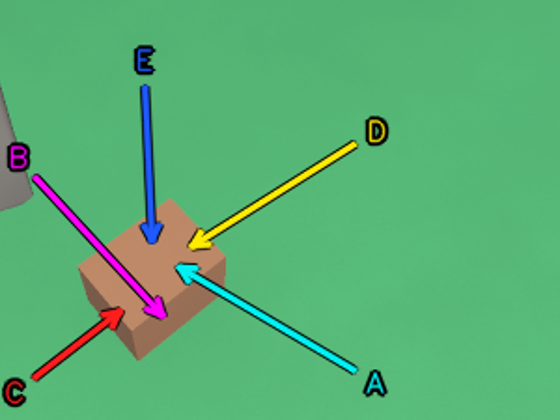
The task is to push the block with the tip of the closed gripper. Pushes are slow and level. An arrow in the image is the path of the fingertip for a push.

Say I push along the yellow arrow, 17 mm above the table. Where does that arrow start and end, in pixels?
From (354, 144) to (192, 246)

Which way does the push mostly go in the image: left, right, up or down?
left

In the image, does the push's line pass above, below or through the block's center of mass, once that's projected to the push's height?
Through it

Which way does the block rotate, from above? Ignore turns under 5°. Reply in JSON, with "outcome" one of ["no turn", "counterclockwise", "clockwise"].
{"outcome": "no turn"}
